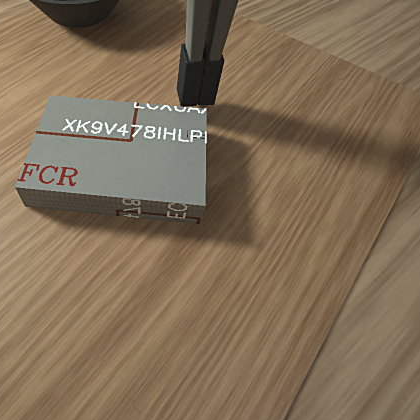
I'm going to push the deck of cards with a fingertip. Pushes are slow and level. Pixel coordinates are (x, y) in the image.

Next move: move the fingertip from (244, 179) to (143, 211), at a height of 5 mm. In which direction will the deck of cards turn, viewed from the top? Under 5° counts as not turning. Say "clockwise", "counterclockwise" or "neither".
clockwise

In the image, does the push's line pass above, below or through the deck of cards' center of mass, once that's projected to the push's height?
Below it

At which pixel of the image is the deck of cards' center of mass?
(119, 155)
